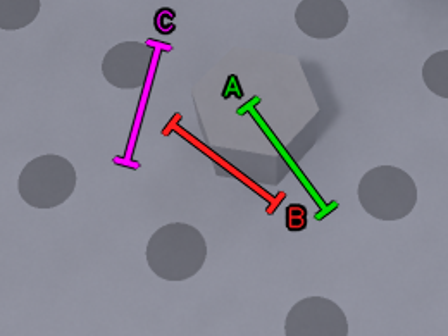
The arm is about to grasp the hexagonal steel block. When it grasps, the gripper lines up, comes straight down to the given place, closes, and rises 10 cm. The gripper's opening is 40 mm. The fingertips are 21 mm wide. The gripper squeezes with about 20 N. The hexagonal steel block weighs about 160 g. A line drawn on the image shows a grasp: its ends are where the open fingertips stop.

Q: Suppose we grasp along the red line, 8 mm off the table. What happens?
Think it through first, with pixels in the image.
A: Open fingertips: (171, 124) and (275, 202)
Way in: clear.
The fingers overlap it by 14 mm from their tips.
Width at the pads: 31 mm
Once gripped, the pads press on it head-on.
Weight: about 160 g
Center of mass: (255, 117), 12 mm horizontally from the middle of where it's gripped
The pads can hold that.
Answer: It's held firmly, and lifts cleanly.
